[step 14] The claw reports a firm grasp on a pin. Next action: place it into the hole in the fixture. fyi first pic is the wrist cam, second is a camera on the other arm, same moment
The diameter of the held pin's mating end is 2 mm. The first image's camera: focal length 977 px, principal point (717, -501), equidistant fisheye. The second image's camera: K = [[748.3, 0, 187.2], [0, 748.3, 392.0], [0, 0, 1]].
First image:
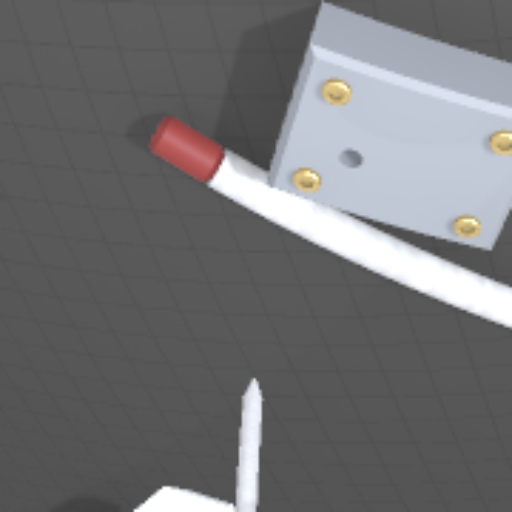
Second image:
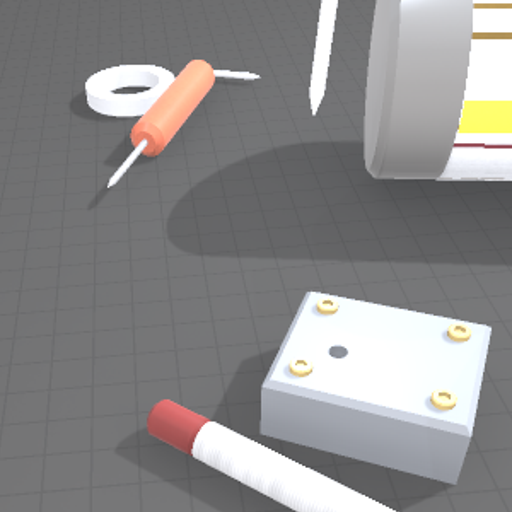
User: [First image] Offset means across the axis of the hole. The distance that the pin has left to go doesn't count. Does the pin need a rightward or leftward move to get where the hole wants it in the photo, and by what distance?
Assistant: Rightward, 7.3 mm
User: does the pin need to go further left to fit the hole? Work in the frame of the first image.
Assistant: no
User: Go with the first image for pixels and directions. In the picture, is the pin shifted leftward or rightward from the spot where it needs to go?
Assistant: It's shifted leftward.
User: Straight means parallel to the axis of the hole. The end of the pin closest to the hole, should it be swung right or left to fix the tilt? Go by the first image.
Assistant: It should be swung right.
